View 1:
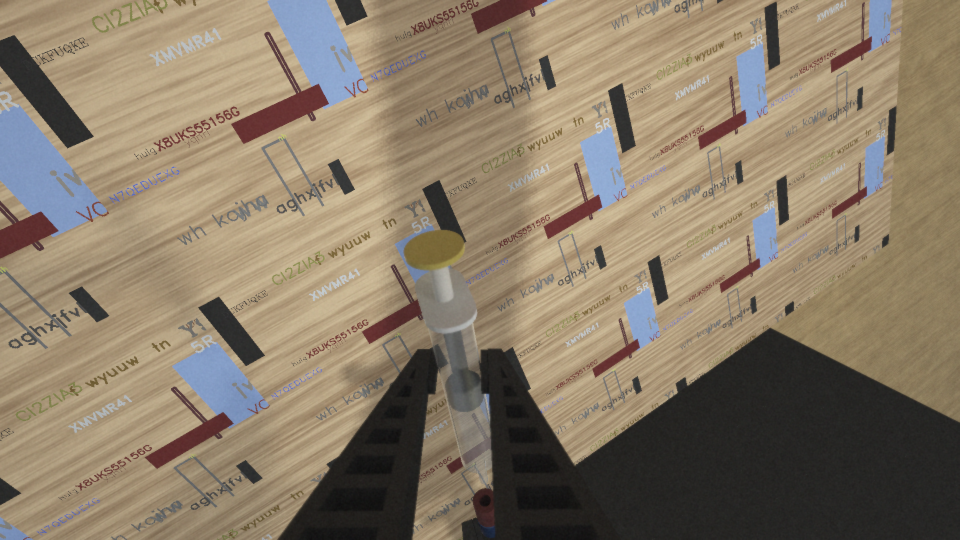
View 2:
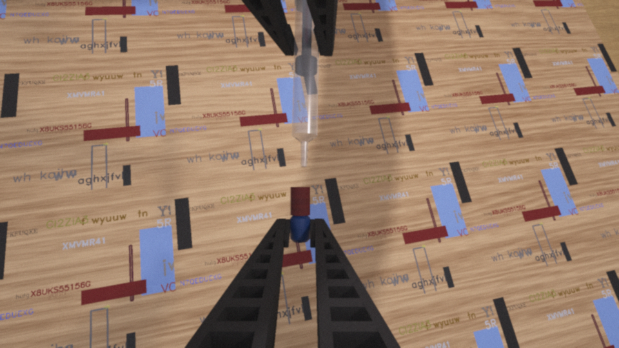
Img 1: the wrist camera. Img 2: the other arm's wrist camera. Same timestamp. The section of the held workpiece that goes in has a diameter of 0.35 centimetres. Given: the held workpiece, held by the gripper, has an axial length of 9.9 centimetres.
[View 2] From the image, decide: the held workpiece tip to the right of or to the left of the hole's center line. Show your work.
Leading end at [303, 166], hole at [300, 186]
Gap along the axis ≈ 9.1 mm
Pushed straight in, it lands at [303, 186]
Its miss has a component of 3.6 px right
Scale that way ≈ 2.24 px/mm
Offset = 3.6 / 2.24 = 1.6 mm
Answer: right

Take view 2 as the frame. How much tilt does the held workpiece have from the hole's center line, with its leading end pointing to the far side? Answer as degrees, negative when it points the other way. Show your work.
Leading end at [303, 166]
50 mm back along its center line: [306, 62]
If it were straight, that would be at [303, 58]
The difference has a component of 3.7 px to the far side
At about 0.83 px/mm, that's 3.7 / 0.83 = 4.5 mm
Its back end leans asin(4.5 / 50) = 5° that way, so its leading end points to the near side
Answer: -5

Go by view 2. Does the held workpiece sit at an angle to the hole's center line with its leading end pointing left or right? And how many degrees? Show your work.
Leading end at [303, 166]
50 mm back along its center line: [306, 62]
If it were straight, that would be at [303, 58]
The difference has a component of 2.4 px right
At about 2.15 px/mm, that's 2.4 / 2.15 = 1.1 mm
Its back end leans asin(1.1 / 50) = 1° that way, so its leading end points left
Answer: 1 deg left

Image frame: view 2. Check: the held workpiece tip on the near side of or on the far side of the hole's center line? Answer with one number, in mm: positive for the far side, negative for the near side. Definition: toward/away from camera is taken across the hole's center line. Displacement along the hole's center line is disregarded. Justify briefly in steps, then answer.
View 2: leading end at [303, 166], hole at [300, 186]
View 1: leading end at [483, 480], hole at [484, 500]
Let g be the gap along the axis, d the offset away from view 2's camera, and s the offset to the right in view 2
s ≈ 1.6 mm
In view 2 it looks 9.1 mm out along the axis: 1.0 g + 0.01 d = 9.1
In view 1 it looks 6.2 mm out along the axis: 0.4 g + 0.91 d + 0.07 s = 6.2
Solving: g = 9.1 mm, d = 2.7 mm
Answer: 2.7

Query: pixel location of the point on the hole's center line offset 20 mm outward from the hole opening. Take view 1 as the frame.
[478, 474]

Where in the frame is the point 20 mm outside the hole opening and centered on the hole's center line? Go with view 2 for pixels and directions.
[300, 142]

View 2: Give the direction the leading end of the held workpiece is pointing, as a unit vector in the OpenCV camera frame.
[-0.02, 0.99, -0.13]

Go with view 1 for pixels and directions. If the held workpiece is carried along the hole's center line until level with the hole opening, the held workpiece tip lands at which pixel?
[486, 491]

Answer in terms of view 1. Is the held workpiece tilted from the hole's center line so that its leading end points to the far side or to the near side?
near side

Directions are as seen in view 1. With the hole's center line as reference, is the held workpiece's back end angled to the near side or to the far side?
far side

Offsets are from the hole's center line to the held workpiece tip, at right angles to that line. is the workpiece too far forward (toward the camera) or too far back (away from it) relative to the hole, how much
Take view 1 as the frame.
too far back, 2.8 mm
